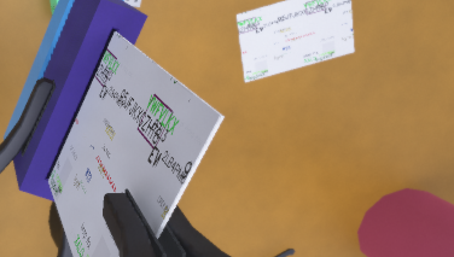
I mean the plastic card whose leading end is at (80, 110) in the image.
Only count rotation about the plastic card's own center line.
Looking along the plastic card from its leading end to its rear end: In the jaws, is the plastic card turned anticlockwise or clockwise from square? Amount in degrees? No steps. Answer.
anticlockwise, 21°
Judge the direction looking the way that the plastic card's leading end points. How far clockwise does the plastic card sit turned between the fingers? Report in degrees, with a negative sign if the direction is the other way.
21
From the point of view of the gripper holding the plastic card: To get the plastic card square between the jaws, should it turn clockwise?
no
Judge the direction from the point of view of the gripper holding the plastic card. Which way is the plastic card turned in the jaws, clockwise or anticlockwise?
clockwise
